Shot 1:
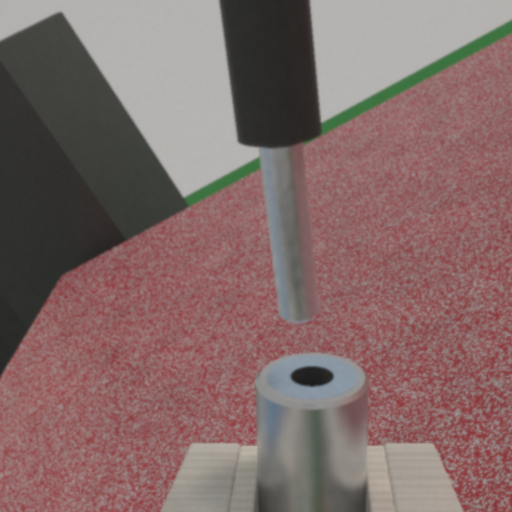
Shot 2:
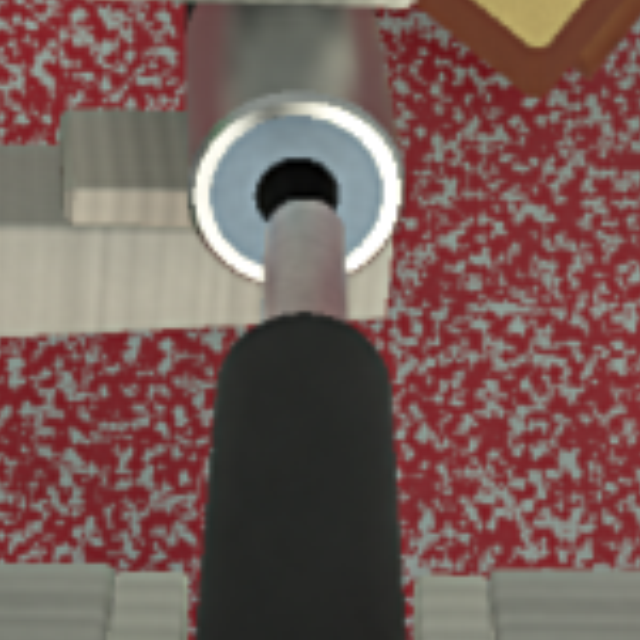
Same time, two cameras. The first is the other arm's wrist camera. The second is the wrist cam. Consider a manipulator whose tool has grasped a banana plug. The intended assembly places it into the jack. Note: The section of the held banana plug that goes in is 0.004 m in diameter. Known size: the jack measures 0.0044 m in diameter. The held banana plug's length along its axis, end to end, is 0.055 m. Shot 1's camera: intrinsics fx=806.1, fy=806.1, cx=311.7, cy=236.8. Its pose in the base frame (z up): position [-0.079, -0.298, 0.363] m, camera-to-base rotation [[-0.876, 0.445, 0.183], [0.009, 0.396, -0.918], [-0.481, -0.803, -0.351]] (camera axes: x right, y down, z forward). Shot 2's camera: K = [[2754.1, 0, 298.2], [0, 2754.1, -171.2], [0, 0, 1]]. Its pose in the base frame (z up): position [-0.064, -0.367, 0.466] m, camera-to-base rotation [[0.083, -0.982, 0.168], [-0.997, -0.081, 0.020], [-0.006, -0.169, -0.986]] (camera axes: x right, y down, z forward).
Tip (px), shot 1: (299, 316)
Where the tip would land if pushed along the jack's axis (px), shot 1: (300, 376)
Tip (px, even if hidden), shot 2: (305, 233)
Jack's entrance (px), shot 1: (312, 376)
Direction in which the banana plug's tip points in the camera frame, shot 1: [0.09, 0.93, 0.37]
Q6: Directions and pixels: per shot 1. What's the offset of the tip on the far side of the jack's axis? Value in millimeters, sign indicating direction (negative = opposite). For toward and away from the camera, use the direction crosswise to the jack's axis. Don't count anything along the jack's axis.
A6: 0
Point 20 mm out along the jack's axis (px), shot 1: (312, 180)
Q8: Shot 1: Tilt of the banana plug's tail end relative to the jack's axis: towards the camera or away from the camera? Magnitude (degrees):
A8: 3° towards
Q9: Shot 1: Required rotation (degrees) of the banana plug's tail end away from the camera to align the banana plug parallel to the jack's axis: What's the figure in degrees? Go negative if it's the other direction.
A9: 3
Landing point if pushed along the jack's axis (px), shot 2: (299, 174)
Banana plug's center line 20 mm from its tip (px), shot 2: (303, 415)
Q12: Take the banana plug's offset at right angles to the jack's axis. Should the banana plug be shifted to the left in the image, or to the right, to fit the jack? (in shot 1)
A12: It should be shifted to the right.
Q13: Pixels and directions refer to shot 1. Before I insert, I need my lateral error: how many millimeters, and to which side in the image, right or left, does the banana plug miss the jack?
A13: 1 mm, left
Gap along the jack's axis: 6 mm
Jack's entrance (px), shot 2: (297, 194)
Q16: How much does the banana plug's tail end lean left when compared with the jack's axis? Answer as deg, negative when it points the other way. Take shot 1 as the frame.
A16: 5
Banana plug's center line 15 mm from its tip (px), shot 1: (283, 168)
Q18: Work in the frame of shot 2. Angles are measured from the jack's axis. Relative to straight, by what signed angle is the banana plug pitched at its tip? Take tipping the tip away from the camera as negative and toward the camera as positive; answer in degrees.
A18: -6°
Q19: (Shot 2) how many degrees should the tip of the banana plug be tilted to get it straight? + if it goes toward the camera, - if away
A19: +6°
